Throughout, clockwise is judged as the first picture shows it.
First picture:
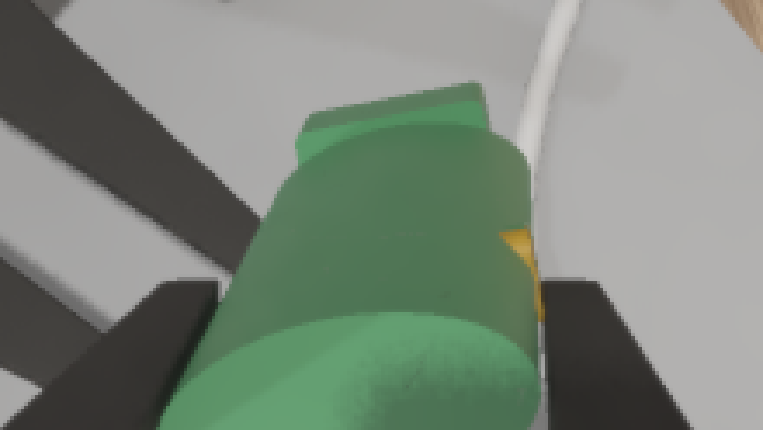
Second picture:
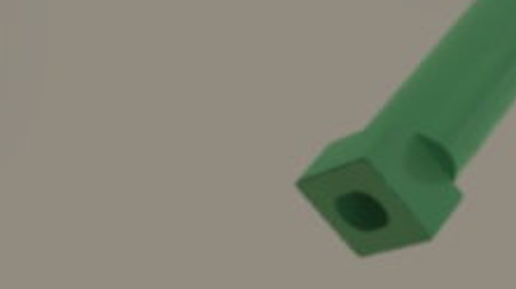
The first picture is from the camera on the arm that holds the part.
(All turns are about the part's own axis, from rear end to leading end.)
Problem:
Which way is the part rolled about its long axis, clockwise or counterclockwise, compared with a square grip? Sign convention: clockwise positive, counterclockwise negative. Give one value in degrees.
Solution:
-11
